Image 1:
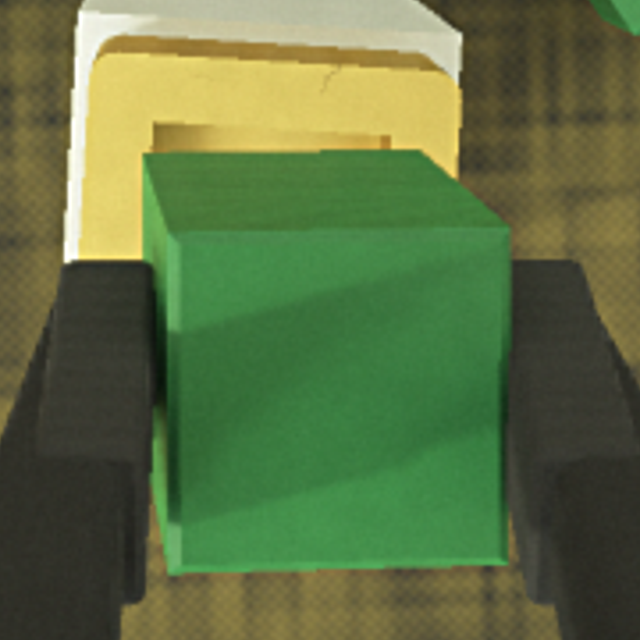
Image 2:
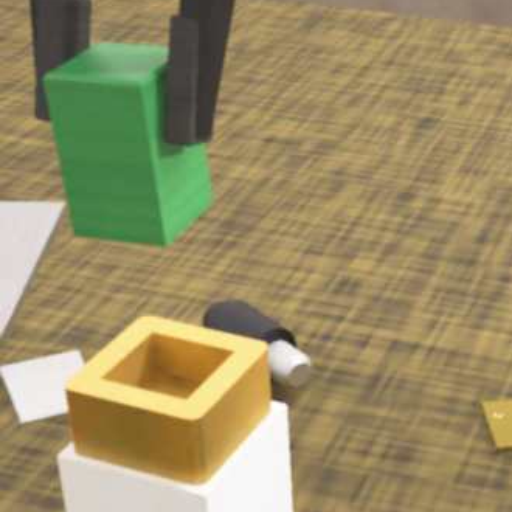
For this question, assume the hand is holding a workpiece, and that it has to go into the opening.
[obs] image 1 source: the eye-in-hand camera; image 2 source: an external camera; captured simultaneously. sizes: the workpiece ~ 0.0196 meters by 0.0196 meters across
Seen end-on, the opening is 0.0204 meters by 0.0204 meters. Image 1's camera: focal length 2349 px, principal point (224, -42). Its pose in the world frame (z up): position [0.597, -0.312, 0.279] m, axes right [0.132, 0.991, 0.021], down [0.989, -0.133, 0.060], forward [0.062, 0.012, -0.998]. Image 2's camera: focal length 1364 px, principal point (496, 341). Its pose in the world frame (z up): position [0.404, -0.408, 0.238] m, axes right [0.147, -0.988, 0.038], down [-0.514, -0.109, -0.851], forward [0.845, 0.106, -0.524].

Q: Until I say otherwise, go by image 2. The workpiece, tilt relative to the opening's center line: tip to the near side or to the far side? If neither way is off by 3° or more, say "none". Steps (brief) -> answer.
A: If it were straight, the workpiece would be seen about 64° from end-on
It's seen about 66° from end-on
Its tail end leans 66 - 64 = 2° to the far side, so its tip points to the near side
Answer: none

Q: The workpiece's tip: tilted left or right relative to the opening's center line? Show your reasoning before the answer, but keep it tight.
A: Tip at (145, 222)
30 mm back along its center line: (120, 74)
If it were straight, that would be at (129, 75)
The difference has a component of 8.7 px left
At about 5.61 px/mm, that's 8.7 / 5.61 = 1.6 mm
Its tail end leans asin(1.6 / 30) = 3° that way, so its tip points right
Answer: Right

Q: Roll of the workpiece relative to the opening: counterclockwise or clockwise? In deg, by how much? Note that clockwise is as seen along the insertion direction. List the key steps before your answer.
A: Across its tip, its midline runs from (103, 217) to (187, 226)
Matched to the opening, that would run from (105, 216) to (186, 228)
So it's rolled about 4° counterclockwise
Answer: Counterclockwise, 4°

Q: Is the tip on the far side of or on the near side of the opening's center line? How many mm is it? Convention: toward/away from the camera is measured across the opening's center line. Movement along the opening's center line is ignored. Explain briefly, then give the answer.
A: Tip at (145, 222), opening at (168, 364)
Gap along the axis ≈ 35.3 mm
Pushed straight in, it lands at (161, 373)
Its miss has a component of 8.3 px to the near side
Scale that way ≈ 2.55 px/mm
Offset = 8.3 / 2.55 = 3.3 mm
Answer: Near side, 3.3 mm

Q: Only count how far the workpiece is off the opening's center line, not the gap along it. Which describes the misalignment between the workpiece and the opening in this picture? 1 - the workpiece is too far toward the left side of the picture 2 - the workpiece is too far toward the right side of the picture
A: 1

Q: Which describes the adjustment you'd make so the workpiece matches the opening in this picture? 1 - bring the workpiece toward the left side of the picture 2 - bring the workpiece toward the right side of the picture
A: 2

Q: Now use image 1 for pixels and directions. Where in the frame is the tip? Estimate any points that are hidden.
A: (280, 287)

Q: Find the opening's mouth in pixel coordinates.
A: (265, 246)

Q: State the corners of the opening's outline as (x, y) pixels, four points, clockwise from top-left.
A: (153, 121), (391, 135), (376, 371), (139, 357)

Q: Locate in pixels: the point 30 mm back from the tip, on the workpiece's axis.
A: (335, 391)

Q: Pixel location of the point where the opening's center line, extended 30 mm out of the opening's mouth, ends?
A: (280, 321)

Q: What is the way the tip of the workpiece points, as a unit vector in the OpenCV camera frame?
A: [-0.08, -0.06, 0.99]

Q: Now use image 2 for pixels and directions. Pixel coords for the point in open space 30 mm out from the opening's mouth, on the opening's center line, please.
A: (155, 238)

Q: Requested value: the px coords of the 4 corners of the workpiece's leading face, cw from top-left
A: (79, 237), (127, 198), (208, 207), (165, 247)

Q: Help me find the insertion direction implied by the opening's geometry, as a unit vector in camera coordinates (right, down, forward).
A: [-0.04, 0.85, 0.52]

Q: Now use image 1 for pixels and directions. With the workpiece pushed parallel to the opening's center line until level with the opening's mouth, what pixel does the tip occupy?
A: (262, 205)
